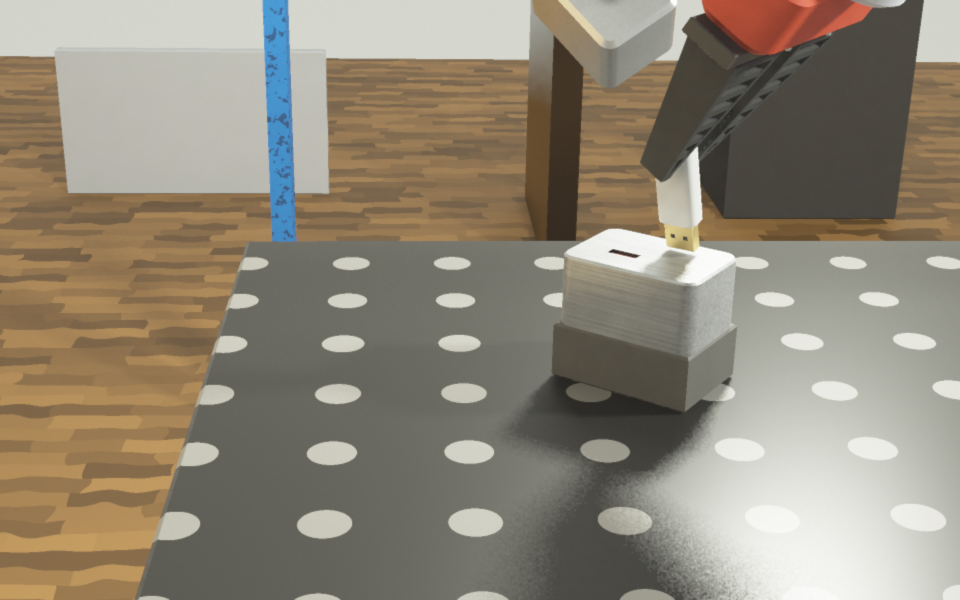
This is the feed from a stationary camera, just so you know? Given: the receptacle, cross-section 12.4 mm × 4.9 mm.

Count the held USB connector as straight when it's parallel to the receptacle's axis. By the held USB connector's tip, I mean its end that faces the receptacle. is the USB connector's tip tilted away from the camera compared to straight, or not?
yes
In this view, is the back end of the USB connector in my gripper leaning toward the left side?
Yes
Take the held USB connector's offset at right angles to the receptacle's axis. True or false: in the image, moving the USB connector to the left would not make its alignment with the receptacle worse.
True
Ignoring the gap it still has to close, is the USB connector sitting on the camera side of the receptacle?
No
